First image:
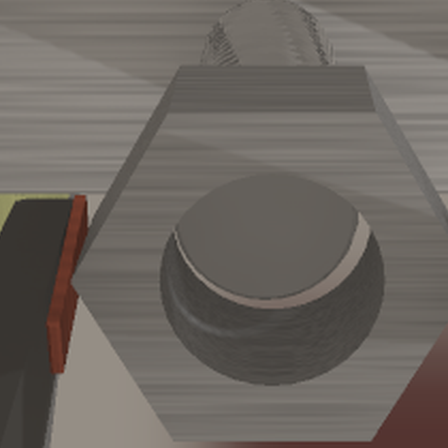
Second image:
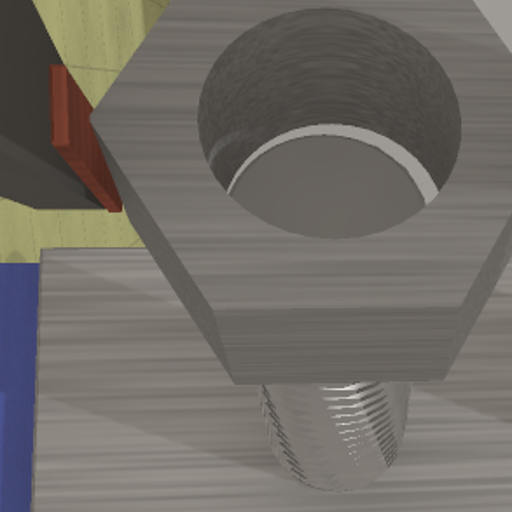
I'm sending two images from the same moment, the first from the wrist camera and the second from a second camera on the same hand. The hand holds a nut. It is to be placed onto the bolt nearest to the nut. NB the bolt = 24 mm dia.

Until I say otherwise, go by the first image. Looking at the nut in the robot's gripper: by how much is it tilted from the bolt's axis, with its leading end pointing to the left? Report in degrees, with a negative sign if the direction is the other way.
0
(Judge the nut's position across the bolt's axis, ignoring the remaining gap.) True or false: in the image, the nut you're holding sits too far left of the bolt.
False
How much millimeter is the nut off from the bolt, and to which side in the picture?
0.9 mm to the right
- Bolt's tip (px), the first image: [265, 215]
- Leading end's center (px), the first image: [272, 215]
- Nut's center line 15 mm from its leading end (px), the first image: [272, 262]
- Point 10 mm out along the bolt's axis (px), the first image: [264, 245]
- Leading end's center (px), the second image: [335, 222]
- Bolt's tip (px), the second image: [327, 222]
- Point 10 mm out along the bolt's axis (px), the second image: [325, 177]
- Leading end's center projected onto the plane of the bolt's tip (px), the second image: [335, 222]
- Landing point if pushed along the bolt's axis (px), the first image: [272, 215]
